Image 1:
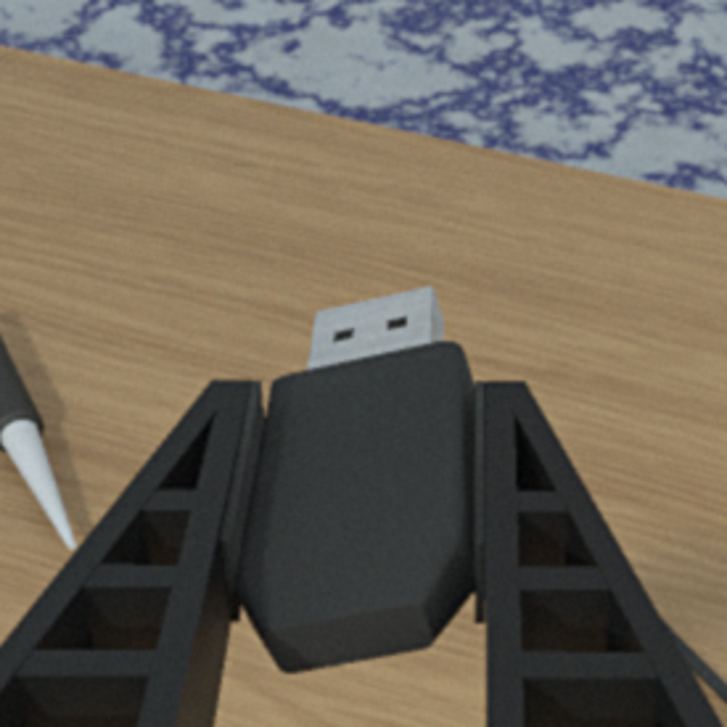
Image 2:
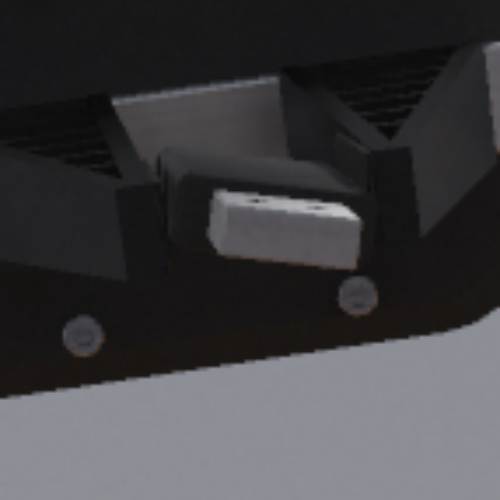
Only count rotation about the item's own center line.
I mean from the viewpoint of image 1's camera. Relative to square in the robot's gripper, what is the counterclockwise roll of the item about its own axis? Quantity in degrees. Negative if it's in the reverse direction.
+15
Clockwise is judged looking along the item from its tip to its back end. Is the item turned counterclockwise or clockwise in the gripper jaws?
Clockwise
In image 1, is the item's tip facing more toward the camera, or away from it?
Away
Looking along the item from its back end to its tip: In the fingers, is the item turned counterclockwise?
Yes
